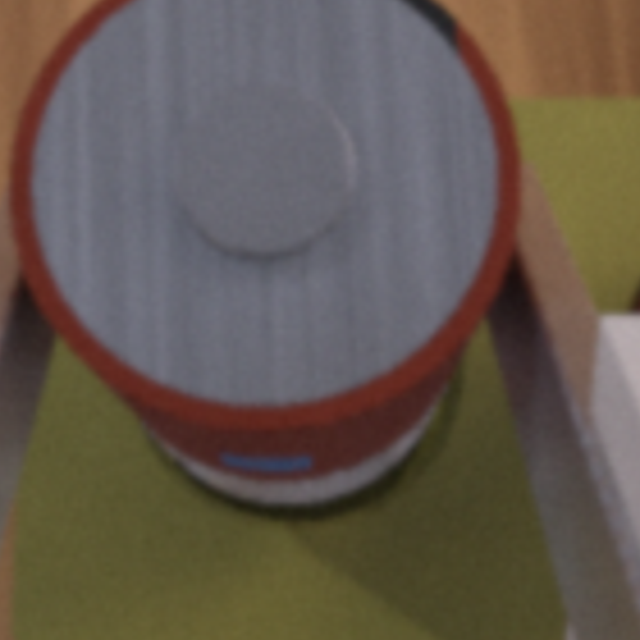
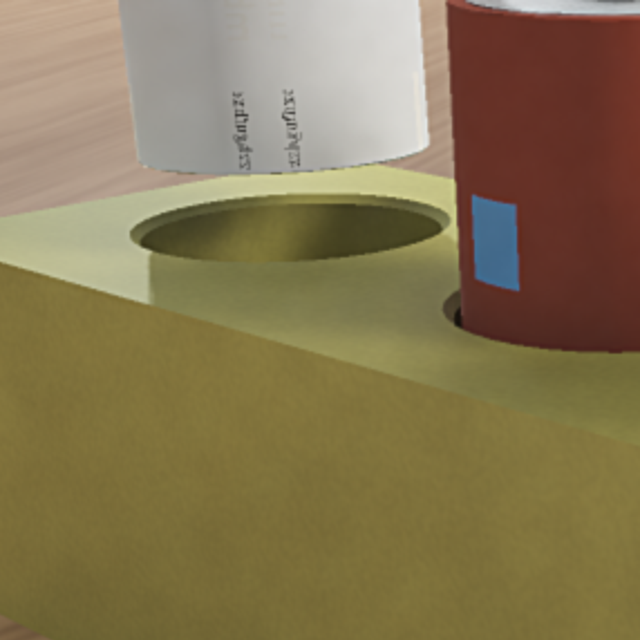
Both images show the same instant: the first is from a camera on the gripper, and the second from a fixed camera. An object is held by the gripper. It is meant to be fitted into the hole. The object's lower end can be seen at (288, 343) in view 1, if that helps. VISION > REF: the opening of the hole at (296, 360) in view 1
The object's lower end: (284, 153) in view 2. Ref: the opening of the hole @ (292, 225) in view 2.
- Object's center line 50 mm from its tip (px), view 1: (270, 218)
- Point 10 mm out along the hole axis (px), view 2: (284, 137)
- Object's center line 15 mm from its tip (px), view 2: (271, 17)
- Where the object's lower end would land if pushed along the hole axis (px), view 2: (290, 223)
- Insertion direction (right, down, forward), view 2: [0.01, 0.92, 0.40]
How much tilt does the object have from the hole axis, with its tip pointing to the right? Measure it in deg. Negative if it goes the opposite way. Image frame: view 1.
+2
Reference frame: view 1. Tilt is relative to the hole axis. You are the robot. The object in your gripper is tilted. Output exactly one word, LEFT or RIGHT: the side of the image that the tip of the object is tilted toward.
RIGHT
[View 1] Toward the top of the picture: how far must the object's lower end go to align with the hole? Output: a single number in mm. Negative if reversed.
-1
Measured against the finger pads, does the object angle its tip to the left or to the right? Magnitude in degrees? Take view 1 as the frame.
Right, 2°
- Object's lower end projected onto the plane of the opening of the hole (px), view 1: (287, 355)
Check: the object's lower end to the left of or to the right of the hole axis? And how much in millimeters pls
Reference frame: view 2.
0 mm
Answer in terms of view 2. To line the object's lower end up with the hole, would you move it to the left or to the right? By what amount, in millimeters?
0 mm
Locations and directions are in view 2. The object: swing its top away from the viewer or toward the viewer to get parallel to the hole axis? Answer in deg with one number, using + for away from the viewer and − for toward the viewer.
-2
